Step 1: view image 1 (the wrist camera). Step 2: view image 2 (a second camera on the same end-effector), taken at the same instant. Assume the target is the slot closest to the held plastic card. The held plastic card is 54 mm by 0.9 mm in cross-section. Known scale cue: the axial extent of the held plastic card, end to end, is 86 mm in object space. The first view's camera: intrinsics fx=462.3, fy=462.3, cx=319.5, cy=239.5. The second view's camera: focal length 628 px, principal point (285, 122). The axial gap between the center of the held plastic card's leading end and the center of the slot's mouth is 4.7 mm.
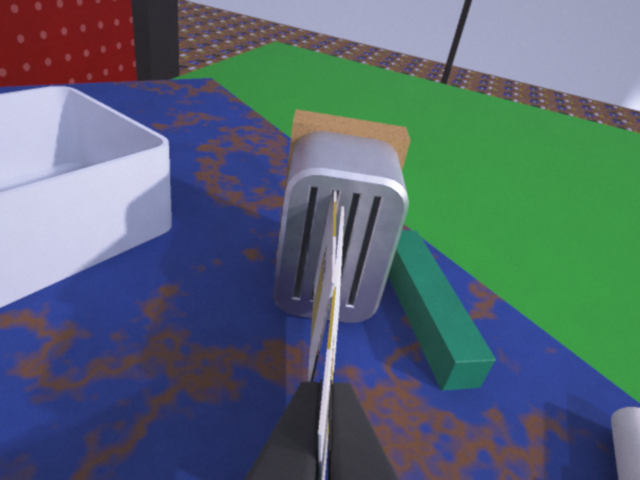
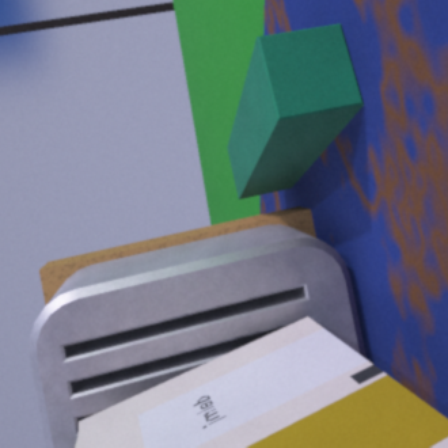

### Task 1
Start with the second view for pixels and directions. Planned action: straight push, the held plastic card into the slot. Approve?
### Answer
No. Swing the held plastic card's tail end 6° left and 3° closer to the camera, pivoting on its tip. Turn it 8° clockwise, as seen from its tail end. Shift the held plastic card 1.3 mm closer to the camera. Then push it straight in.
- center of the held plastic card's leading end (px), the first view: (340, 260)
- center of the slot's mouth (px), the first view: (343, 253)
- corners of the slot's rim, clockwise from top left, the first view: (353, 193), (360, 194), (335, 304), (329, 303)
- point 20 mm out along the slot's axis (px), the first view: (343, 285)
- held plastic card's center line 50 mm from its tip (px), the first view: (330, 367)
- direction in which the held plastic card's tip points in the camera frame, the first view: [0.10, -0.64, 0.76]
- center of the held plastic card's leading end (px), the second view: (200, 367)
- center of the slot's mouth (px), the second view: (196, 356)
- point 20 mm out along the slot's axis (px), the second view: (203, 385)
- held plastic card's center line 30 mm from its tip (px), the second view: (230, 423)
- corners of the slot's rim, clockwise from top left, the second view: (70, 383), (310, 319), (313, 331), (72, 395)
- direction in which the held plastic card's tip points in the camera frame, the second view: [-0.31, 0.04, 0.95]
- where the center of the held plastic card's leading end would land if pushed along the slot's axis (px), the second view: (199, 361)
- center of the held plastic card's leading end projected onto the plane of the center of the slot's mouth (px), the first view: (340, 253)

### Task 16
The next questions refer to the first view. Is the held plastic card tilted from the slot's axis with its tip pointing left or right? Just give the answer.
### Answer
right

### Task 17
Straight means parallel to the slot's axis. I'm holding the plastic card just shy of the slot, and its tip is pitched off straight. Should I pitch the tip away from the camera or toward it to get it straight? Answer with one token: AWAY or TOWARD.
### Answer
AWAY

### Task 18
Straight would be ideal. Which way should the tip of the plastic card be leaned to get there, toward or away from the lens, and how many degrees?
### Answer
Away from the lens, 5°
